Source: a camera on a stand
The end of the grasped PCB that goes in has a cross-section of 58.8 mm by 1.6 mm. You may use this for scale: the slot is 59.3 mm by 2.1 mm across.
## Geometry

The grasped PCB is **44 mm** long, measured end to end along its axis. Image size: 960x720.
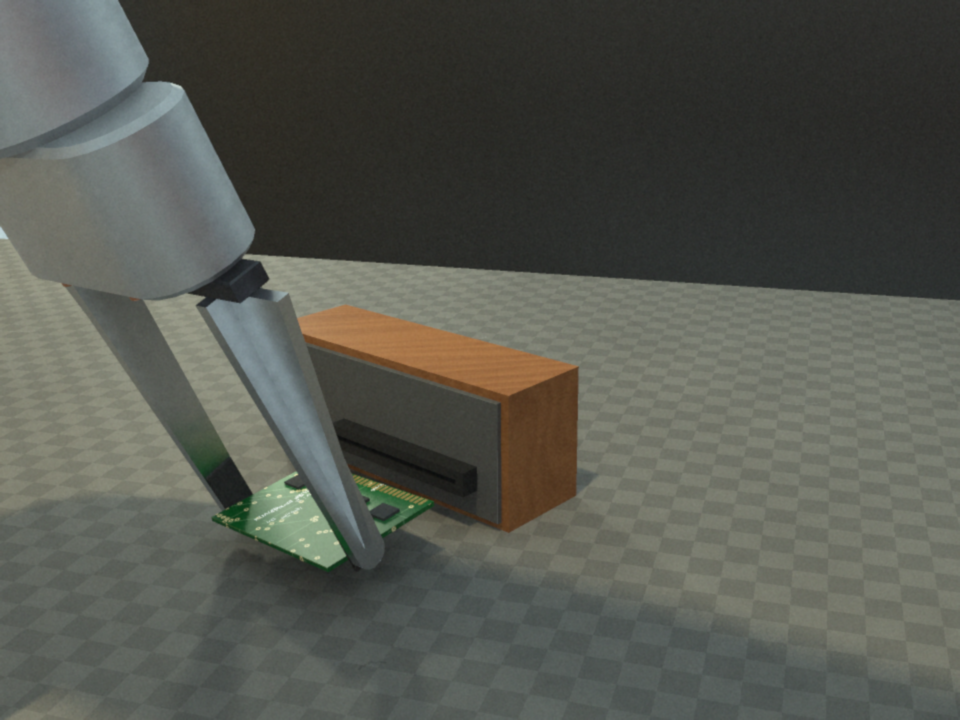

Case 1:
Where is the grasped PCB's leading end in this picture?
[371, 482]

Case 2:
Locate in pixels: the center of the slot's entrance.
[392, 458]

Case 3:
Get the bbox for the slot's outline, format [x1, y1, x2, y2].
[336, 434, 454, 485]

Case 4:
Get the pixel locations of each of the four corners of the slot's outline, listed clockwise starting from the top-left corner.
[336, 434], [454, 479], [454, 485], [337, 440]

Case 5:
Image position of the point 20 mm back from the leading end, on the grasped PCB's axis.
[325, 508]

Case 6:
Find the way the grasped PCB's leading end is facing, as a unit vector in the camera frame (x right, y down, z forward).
[0.67, -0.35, 0.65]

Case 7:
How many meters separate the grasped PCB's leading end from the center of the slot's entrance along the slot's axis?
0.0175 m

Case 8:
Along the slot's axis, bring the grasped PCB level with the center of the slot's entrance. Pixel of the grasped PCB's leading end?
[409, 465]

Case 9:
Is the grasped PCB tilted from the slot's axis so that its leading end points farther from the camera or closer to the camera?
closer

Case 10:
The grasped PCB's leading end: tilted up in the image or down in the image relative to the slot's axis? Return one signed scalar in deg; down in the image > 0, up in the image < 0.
-5

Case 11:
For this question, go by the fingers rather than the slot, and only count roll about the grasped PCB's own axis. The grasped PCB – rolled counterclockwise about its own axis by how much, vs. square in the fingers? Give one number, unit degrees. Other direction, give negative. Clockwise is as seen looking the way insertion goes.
0

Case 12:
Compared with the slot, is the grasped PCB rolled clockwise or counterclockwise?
counterclockwise

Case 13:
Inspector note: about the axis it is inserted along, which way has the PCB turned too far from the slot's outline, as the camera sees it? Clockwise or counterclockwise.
counterclockwise

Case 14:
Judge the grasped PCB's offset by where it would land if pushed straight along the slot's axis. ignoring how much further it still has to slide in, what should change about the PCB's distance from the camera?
make it farther

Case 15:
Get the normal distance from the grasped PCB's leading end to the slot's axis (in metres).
0.0084
